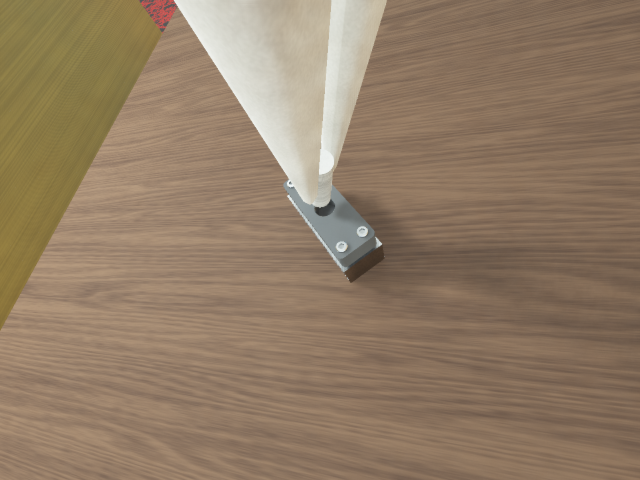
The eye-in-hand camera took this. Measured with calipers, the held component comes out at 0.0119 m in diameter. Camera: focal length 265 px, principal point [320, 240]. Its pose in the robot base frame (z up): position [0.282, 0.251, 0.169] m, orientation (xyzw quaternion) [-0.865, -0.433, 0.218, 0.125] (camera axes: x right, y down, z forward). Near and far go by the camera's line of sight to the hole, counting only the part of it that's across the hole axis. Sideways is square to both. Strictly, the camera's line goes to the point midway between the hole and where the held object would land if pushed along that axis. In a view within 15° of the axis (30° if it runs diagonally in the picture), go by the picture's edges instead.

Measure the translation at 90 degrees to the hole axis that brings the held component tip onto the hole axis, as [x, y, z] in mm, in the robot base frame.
[-0.2, 0.1, 0.0]
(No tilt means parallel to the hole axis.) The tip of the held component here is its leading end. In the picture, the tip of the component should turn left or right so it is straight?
right
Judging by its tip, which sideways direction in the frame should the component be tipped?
Right
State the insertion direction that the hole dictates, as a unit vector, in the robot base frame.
[0.00, 0.00, -1.00]
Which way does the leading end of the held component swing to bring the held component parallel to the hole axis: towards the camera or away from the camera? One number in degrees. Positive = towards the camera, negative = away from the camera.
16.2
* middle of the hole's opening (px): [324, 206]
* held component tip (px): [319, 197]
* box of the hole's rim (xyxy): [314, 198, 334, 215]
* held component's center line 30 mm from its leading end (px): [319, 170]
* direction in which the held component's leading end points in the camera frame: [0.00, 0.24, 0.97]
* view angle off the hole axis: 34.8°
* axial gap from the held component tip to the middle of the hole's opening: 10.8 mm
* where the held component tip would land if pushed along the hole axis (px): [324, 207]
